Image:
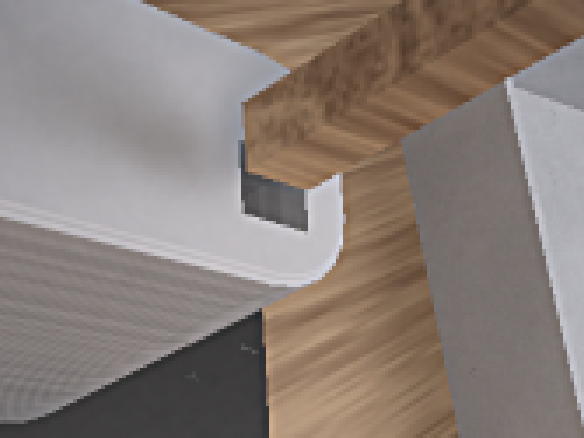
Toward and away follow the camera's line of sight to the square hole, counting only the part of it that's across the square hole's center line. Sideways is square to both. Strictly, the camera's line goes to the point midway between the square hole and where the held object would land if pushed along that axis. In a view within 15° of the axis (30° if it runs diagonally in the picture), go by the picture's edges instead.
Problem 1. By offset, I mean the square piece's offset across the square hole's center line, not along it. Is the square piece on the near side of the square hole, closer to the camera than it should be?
Yes
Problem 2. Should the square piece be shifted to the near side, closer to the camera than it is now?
No
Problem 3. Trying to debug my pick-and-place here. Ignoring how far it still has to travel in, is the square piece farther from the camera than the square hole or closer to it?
Closer
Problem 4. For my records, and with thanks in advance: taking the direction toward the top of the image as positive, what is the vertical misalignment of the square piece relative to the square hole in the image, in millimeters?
+3.6 mm
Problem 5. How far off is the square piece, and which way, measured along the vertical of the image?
3.6 mm toward the top
